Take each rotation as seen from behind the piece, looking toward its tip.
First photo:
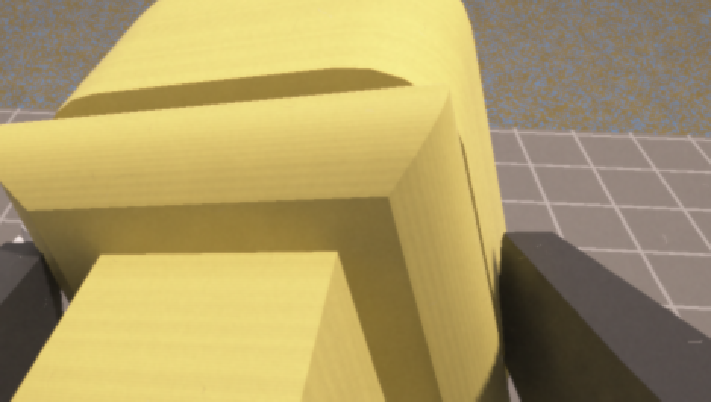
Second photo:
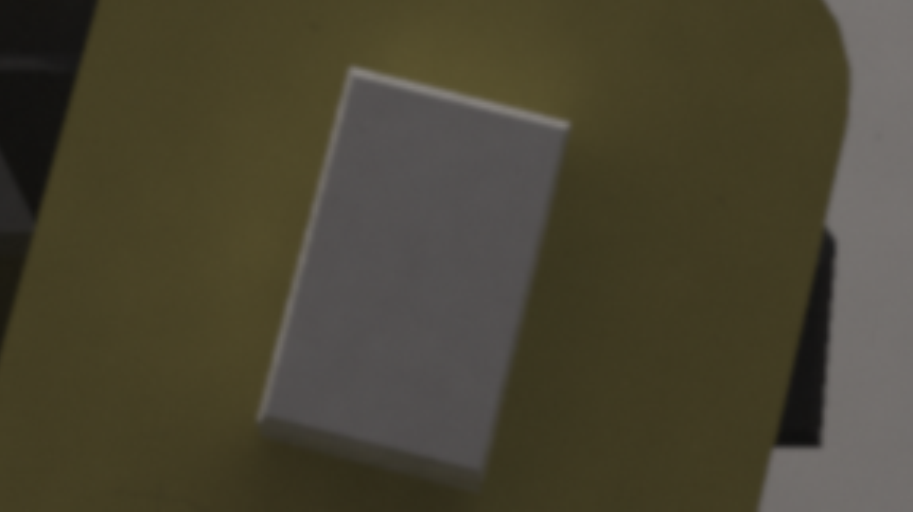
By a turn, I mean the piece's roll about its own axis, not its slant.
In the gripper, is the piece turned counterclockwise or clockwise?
Counterclockwise
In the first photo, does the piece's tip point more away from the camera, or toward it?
Away
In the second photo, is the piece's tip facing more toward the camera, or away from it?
Toward
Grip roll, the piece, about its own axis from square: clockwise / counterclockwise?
Counterclockwise
